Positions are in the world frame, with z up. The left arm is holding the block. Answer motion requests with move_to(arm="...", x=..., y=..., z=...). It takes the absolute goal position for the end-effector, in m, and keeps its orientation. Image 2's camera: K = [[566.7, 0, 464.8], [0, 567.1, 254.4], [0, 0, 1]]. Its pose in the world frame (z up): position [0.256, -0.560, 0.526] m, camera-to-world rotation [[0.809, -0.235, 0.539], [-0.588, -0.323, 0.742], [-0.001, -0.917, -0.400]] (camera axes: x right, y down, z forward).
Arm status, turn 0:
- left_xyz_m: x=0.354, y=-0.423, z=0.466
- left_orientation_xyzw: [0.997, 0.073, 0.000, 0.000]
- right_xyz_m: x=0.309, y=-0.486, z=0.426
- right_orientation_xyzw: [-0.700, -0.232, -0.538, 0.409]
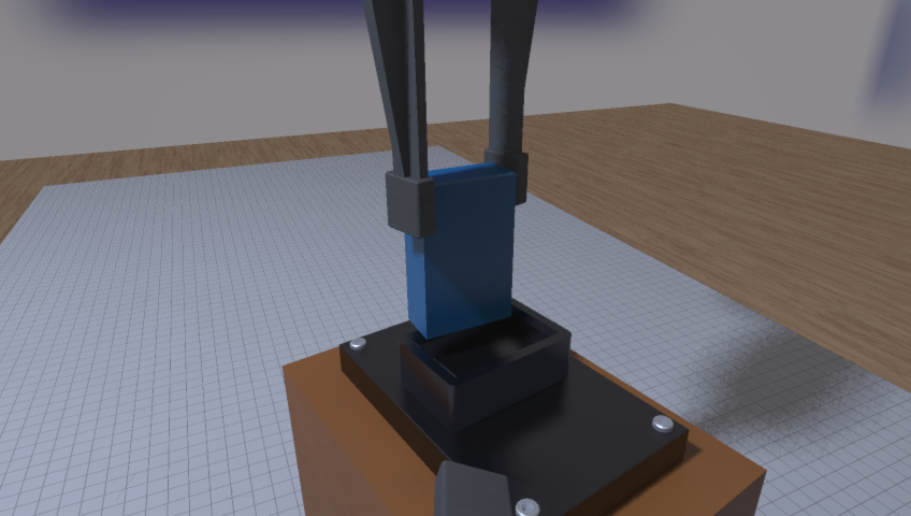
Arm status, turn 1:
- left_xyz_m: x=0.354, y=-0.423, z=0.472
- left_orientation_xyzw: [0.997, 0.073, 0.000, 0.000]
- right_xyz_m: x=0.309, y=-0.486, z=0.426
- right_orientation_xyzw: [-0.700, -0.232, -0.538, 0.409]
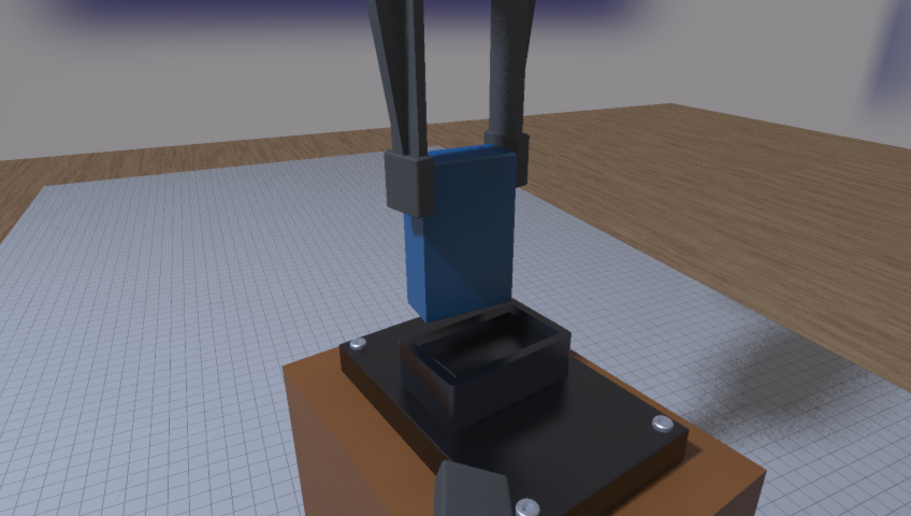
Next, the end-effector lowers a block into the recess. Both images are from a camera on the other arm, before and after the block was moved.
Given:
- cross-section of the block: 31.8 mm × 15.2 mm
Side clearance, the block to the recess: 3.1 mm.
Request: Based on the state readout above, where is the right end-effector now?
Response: x=0.309, y=-0.486, z=0.426
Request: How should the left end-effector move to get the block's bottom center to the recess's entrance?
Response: move_to(arm="left", x=0.355, y=-0.436, z=0.465)
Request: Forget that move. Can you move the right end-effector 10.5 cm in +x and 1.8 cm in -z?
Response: move_to(arm="right", x=0.414, y=-0.486, z=0.408)
